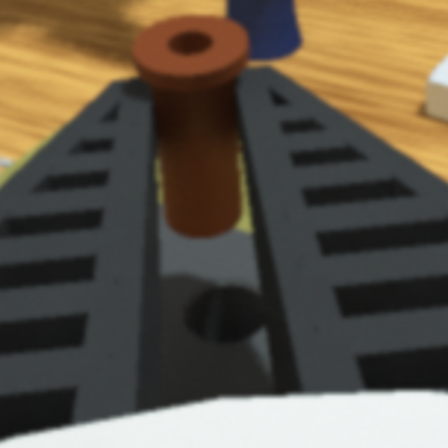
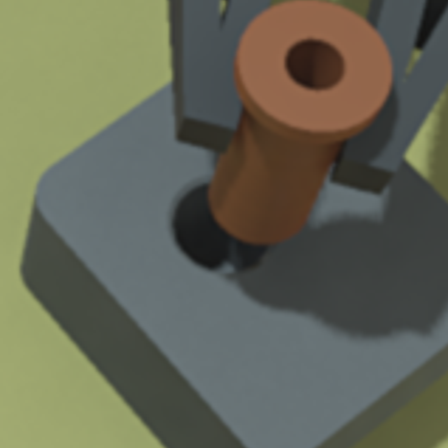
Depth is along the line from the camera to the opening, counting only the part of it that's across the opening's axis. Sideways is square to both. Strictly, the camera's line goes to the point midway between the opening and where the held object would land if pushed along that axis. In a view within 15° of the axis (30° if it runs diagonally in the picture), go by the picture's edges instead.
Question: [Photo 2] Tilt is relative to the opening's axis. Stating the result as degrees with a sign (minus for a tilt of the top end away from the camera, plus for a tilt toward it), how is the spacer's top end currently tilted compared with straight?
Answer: -3°
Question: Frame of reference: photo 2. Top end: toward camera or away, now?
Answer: away
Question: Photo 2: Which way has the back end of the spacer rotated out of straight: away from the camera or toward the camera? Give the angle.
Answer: Away from the camera, 3°
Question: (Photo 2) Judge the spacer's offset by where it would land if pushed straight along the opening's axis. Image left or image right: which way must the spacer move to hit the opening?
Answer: Image left
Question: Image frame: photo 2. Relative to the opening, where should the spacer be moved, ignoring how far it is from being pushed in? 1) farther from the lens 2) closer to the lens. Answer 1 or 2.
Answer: 1
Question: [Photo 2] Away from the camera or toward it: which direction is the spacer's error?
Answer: Toward the camera.
